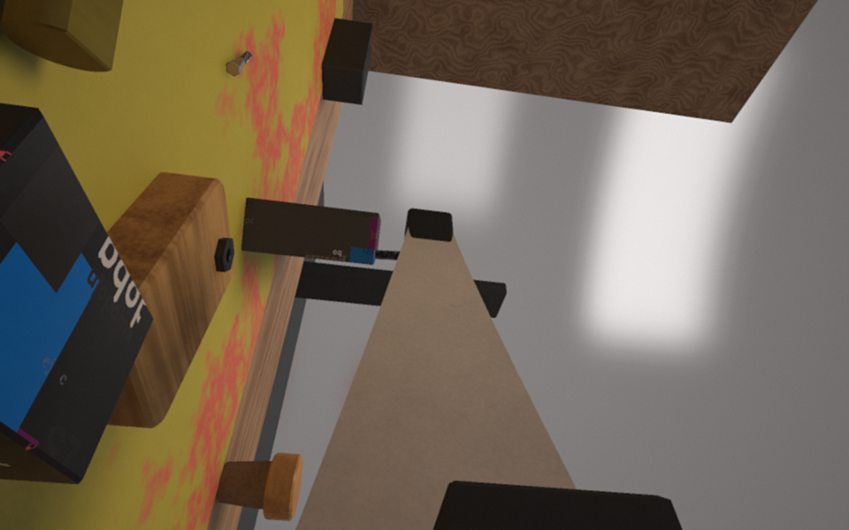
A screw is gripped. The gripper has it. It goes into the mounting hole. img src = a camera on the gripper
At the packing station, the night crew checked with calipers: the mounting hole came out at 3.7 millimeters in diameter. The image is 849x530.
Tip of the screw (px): (375, 254)
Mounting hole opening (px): (228, 255)
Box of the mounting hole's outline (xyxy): [226, 248, 231, 261]
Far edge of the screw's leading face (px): (376, 254)
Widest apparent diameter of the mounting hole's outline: 13 px
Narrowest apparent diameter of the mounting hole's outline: 4 px
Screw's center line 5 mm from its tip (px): (391, 255)
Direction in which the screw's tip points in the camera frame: [-0.99, -0.06, 0.09]
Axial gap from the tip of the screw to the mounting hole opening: 41.6 mm
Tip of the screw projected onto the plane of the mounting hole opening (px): (229, 238)
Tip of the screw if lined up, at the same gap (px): (373, 270)
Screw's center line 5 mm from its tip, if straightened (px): (392, 256)
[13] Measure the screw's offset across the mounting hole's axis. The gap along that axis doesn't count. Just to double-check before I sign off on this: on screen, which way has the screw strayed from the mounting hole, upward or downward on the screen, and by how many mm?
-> Upward, 4.9 mm
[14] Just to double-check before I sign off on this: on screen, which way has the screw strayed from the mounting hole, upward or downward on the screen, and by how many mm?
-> Upward, 4.9 mm
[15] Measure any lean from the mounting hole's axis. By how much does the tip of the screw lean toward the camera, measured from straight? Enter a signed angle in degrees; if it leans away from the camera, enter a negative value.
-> -10°
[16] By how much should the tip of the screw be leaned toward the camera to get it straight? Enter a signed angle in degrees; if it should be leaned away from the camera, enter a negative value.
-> 10°
